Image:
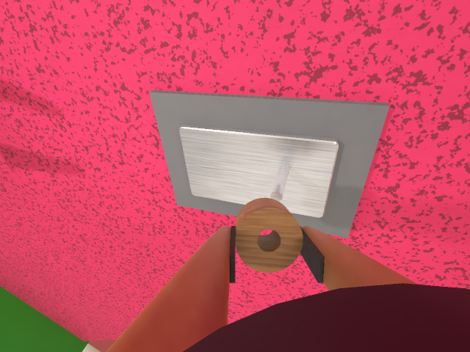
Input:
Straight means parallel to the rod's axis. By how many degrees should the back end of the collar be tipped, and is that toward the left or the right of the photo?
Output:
12°, toward the left.
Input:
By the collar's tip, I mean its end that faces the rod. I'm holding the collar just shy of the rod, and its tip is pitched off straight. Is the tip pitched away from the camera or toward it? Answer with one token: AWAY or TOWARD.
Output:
AWAY
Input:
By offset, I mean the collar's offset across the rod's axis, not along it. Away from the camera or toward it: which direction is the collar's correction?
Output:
Toward the camera.
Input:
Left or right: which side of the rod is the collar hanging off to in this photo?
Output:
left
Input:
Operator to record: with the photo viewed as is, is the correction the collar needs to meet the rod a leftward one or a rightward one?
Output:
Rightward
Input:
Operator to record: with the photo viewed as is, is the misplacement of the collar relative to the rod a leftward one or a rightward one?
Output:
Leftward
